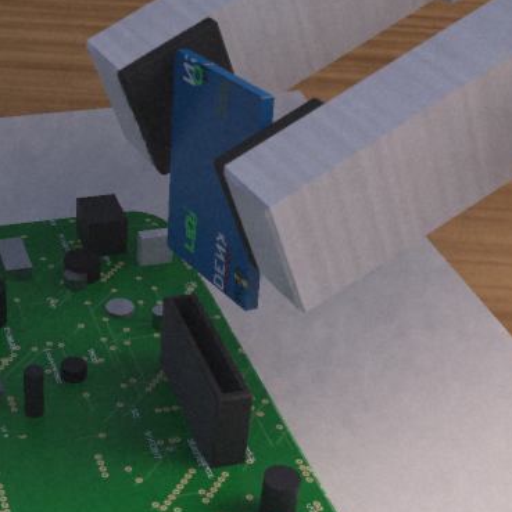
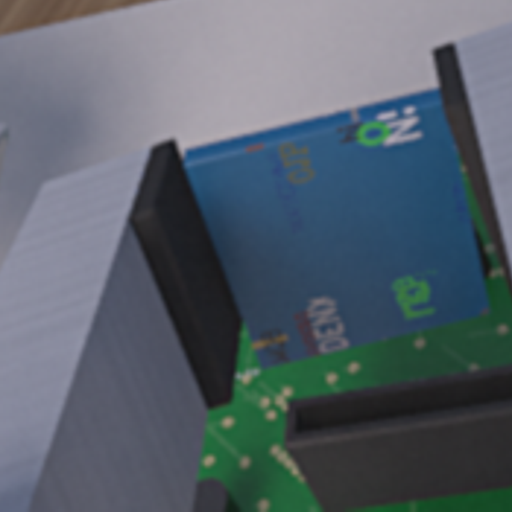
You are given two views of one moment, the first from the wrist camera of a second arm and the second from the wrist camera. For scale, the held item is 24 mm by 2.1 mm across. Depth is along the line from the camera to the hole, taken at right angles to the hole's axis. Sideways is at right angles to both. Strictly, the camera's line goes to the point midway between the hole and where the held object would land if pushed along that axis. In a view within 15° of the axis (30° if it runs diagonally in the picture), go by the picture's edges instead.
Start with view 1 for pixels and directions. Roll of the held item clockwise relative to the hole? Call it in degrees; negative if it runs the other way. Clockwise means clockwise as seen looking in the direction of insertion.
-10.5
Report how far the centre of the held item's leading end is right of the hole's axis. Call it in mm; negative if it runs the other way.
0
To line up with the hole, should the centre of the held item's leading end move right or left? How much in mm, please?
0 mm
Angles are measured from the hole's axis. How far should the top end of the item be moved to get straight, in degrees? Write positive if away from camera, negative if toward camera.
-7.7°
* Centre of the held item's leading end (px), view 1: (210, 277)
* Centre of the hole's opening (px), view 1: (206, 342)
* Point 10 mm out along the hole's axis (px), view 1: (210, 290)
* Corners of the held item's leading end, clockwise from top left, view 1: (167, 247), (178, 245), (257, 309), (244, 312)
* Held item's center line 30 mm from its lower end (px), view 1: (221, 85)
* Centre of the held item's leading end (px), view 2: (374, 333)
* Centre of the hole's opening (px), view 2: (405, 403)
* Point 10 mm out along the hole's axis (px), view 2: (377, 348)
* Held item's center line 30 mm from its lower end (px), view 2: (318, 139)
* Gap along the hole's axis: 12 mm
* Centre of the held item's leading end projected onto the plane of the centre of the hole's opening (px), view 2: (409, 401)
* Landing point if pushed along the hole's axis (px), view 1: (204, 341)
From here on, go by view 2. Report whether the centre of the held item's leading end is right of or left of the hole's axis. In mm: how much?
0 mm
